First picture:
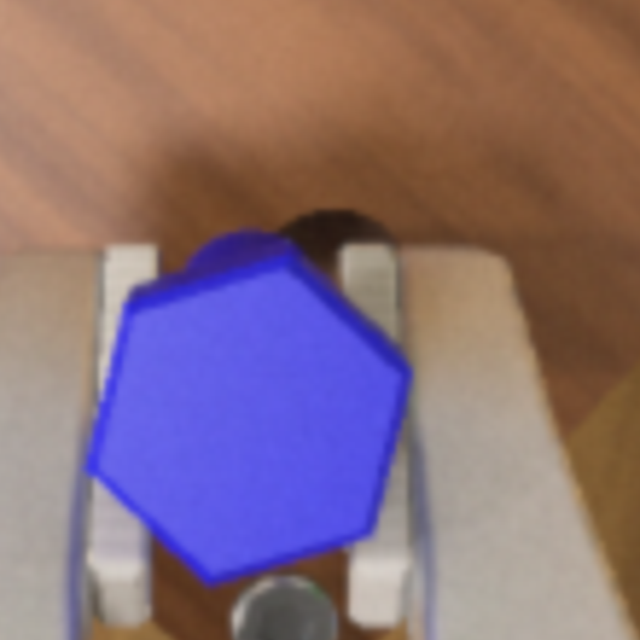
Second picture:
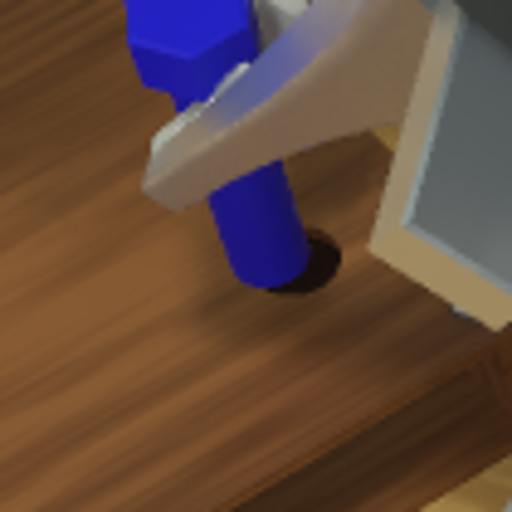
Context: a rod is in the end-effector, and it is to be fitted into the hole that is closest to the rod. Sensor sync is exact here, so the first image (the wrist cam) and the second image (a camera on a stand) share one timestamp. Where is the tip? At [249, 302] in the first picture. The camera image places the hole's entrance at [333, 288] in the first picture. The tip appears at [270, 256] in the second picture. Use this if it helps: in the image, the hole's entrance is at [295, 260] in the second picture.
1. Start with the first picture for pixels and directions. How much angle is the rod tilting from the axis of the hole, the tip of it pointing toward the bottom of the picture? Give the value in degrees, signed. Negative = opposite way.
2
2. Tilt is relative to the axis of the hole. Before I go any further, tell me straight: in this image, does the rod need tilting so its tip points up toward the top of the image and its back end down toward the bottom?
Yes
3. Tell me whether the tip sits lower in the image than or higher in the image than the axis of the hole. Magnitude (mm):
0 mm
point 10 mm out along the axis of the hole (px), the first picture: [348, 317]
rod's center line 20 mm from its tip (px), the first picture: [249, 355]
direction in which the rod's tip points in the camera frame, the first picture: [0.00, -0.05, 1.00]
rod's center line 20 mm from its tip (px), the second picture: [226, 126]
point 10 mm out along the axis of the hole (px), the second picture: [279, 195]
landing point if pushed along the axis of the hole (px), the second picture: [280, 298]
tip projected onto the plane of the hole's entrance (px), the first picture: [244, 284]
